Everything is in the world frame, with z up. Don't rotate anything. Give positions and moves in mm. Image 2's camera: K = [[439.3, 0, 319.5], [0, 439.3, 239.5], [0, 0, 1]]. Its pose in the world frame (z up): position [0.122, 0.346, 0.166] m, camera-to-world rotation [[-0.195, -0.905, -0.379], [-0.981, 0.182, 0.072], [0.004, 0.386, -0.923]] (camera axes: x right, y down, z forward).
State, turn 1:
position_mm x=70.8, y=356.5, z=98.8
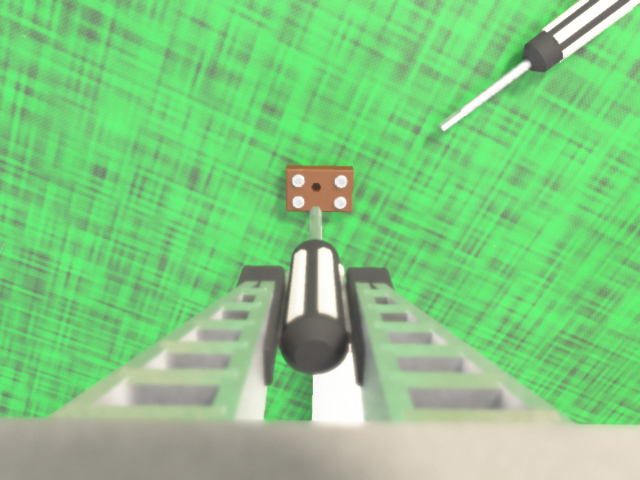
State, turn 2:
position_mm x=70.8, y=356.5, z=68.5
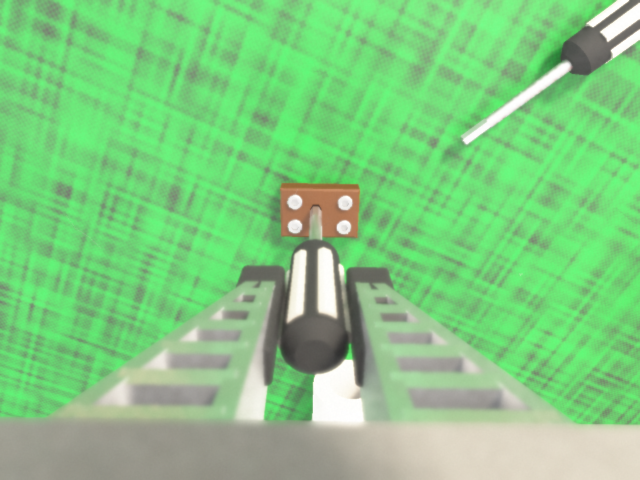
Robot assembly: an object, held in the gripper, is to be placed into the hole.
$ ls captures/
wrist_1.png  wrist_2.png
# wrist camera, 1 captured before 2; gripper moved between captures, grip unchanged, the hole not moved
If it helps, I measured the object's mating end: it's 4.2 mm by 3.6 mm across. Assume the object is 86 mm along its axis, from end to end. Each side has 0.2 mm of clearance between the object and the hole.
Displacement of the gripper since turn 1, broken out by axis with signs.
x=0.0, y=0.0, z=-30.3
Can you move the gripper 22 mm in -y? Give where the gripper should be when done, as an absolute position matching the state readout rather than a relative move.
x=70.8, y=334.5, z=68.5
